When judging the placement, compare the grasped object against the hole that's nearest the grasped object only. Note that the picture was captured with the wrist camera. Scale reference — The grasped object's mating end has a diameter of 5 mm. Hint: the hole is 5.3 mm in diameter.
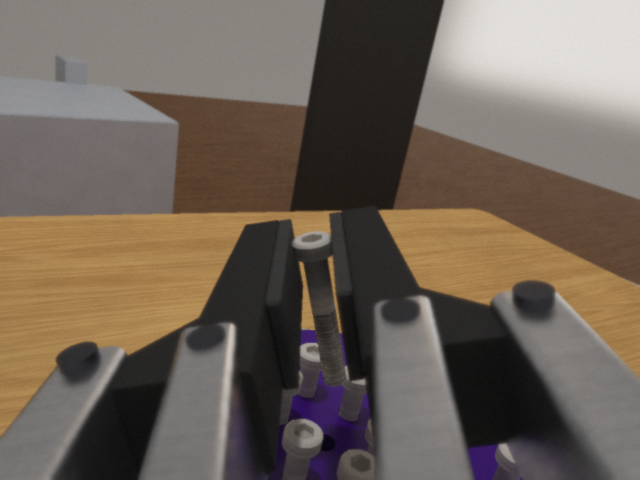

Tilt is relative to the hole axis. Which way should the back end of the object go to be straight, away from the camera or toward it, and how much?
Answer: Away from the camera, 4 degrees.
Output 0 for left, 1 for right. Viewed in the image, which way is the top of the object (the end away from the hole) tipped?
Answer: 0
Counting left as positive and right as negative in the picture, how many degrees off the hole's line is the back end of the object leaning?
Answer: 18°
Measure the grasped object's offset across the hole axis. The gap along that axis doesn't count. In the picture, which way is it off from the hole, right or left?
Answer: left
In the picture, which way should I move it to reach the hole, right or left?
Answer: right
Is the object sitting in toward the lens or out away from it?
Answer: out
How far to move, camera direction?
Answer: 0.6 mm toward the camera.
